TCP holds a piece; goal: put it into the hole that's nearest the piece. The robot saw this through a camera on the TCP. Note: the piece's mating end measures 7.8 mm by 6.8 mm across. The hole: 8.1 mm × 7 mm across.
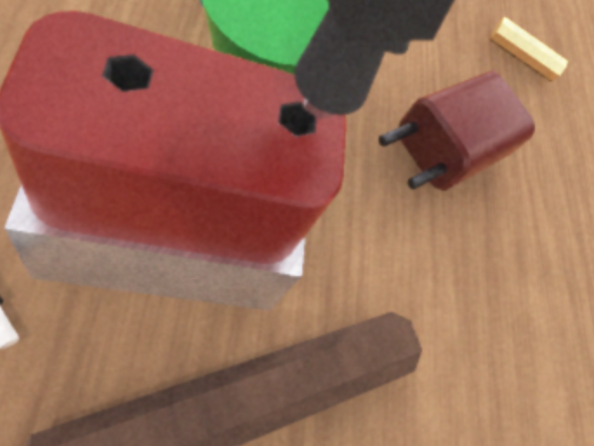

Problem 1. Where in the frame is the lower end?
(320, 104)
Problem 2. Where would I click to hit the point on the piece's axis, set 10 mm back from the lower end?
(336, 72)
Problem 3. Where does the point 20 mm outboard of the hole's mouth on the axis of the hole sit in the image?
(330, 53)
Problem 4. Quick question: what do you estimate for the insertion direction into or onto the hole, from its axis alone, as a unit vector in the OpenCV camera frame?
[-0.39, 0.40, 0.83]
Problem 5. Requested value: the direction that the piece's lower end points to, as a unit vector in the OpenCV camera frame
[-0.36, 0.39, 0.84]
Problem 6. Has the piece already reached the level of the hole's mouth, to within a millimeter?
no
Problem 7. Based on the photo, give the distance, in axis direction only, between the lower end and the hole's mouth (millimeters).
6
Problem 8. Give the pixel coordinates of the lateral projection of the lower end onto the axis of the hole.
(306, 100)
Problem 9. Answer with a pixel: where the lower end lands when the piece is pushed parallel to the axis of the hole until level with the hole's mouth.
(311, 122)
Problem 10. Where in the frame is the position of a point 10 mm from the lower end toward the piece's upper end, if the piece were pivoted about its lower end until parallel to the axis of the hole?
(338, 71)
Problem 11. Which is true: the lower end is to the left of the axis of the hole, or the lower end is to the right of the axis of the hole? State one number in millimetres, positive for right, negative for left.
3
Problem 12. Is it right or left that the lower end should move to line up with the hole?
left
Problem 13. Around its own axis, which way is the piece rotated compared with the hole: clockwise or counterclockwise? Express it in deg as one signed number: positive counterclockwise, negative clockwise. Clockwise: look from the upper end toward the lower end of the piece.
2
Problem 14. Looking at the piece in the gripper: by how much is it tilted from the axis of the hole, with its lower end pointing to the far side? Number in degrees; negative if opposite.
2
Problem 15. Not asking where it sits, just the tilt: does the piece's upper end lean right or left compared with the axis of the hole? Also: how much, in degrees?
1 degree left
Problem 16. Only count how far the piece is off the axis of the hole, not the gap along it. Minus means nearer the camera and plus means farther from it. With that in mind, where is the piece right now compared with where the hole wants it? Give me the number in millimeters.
+1 mm
